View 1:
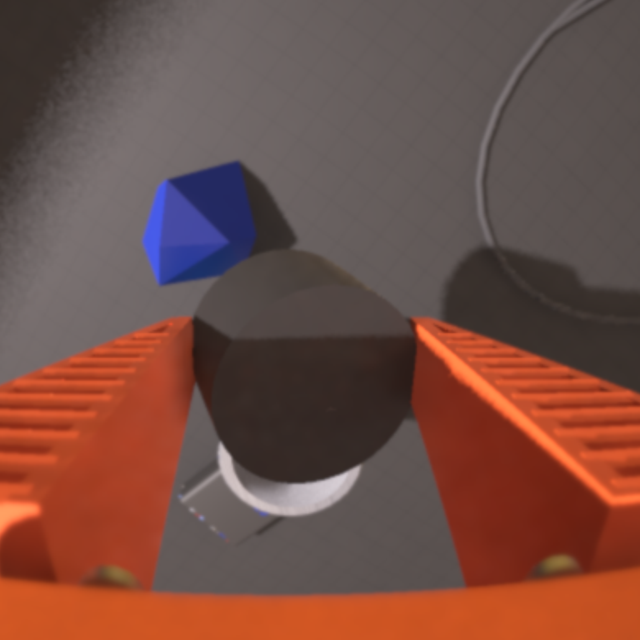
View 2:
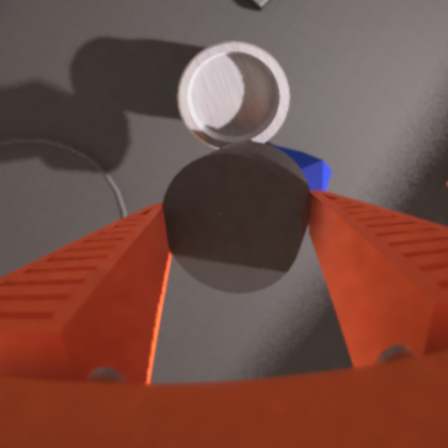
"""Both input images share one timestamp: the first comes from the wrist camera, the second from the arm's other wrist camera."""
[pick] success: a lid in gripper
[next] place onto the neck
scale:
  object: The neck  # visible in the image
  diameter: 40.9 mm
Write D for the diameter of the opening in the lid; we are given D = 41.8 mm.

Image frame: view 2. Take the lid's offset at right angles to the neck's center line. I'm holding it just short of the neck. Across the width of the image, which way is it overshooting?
To the right.
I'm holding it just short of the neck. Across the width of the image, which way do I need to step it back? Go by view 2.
To the left.
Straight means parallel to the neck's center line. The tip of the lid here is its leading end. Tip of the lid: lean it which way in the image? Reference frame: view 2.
Left
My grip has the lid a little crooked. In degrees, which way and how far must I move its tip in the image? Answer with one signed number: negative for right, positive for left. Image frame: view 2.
18°
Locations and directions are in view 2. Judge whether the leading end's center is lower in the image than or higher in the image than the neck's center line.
lower
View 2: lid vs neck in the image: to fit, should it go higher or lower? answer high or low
high
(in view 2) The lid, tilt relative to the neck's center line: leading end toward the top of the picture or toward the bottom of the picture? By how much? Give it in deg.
down, 1°
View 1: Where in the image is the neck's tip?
(291, 459)
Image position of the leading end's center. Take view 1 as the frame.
(280, 340)
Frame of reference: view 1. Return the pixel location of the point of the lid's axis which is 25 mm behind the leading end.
(317, 387)
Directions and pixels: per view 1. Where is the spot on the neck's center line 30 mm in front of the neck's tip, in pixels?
(293, 526)
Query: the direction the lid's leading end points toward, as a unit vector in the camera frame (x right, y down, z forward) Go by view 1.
[-0.30, -0.41, 0.86]
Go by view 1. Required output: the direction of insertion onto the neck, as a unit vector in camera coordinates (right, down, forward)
[0.00, -0.38, 0.92]
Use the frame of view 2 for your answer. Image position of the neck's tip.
(233, 97)
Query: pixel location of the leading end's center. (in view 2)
(250, 202)
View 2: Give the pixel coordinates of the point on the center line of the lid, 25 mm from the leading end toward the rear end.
(230, 225)
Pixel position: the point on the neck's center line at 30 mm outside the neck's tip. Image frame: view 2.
(235, 101)
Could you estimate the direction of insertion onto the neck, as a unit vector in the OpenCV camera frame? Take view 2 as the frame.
[0.00, -0.36, 0.93]
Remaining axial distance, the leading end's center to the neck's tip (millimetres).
7 mm
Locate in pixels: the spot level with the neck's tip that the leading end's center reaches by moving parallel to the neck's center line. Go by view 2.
(249, 196)
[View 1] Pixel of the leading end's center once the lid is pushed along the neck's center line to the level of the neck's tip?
(280, 330)
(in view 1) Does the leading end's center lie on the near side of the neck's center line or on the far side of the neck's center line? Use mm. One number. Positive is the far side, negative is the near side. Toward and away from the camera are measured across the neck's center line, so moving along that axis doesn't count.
-38
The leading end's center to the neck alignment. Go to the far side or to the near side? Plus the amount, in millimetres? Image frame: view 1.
far side, 38 mm
